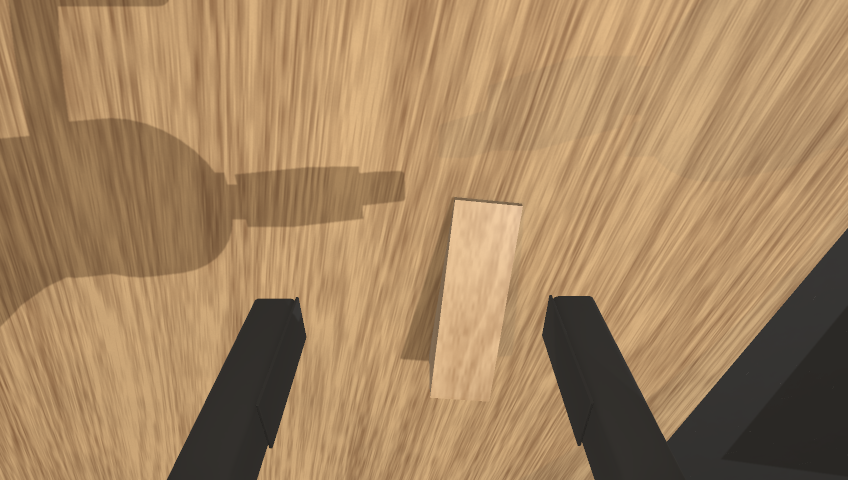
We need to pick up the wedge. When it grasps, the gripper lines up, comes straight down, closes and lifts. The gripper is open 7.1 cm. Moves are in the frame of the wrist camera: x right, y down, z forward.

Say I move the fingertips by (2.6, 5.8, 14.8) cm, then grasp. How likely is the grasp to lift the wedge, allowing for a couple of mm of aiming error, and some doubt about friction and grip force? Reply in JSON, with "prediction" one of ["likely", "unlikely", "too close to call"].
{"prediction": "likely"}

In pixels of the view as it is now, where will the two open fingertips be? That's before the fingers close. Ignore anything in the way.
(408, 369) and (522, 368)

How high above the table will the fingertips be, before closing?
0.8 cm

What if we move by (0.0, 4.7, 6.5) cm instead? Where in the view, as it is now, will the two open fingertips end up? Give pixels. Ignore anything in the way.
(343, 398) and (504, 396)

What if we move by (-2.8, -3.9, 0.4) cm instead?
(215, 186) and (450, 184)

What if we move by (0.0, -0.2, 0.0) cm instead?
(302, 310) and (545, 308)

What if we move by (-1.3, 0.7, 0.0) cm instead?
(259, 339) and (501, 337)
